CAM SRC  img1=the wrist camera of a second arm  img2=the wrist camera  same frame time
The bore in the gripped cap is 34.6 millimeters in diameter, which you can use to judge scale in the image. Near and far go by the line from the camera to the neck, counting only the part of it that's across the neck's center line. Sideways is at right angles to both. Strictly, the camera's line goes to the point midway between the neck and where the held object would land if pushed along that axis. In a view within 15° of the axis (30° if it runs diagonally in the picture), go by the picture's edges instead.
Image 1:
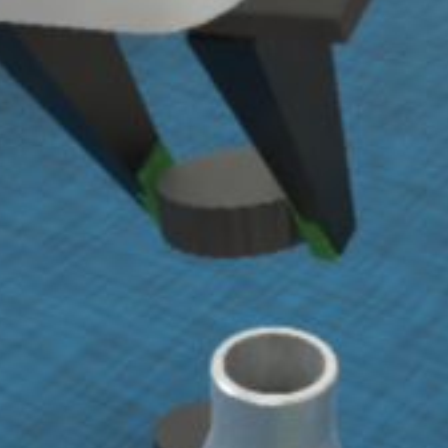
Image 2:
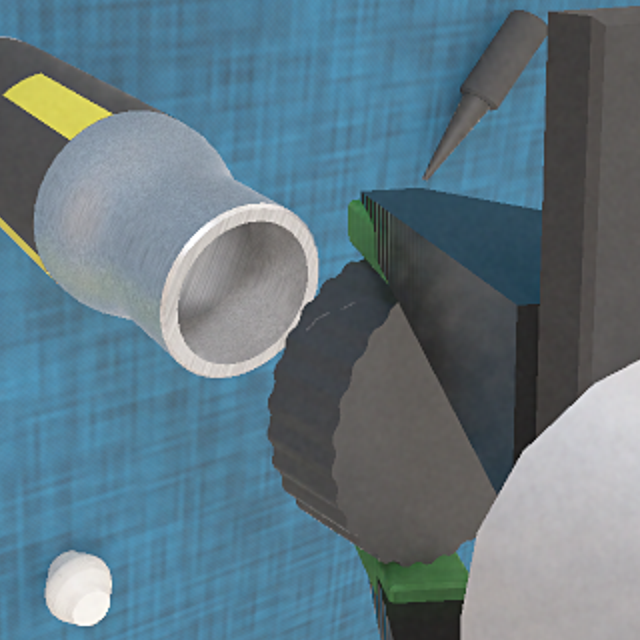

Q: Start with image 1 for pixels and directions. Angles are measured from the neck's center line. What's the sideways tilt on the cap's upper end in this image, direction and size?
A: Left, 4.9°
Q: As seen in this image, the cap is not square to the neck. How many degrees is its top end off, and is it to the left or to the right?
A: 4.9 degrees, to the left
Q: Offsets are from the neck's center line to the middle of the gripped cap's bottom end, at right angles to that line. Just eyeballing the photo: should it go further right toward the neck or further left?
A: It should go further right.
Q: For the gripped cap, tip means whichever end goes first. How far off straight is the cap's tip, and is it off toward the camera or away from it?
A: 8.2°, toward the camera
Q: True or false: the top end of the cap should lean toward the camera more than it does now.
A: True
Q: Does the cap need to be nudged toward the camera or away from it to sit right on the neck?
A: Away from it
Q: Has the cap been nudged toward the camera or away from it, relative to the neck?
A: Toward it
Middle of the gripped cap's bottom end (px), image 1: (243, 225)
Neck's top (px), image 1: (274, 362)
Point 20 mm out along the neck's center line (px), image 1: (275, 296)
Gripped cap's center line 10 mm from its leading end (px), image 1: (239, 182)
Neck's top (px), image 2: (244, 294)
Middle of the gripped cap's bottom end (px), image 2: (378, 386)
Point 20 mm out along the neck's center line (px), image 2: (316, 346)
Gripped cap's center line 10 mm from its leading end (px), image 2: (437, 413)
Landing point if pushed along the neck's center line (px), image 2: (217, 270)
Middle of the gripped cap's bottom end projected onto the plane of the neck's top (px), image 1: (243, 367)
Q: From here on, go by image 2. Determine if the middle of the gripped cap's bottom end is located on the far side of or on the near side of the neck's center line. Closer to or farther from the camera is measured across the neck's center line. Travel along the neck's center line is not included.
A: Near side
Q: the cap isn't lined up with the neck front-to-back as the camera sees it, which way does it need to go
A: back, away from the camera
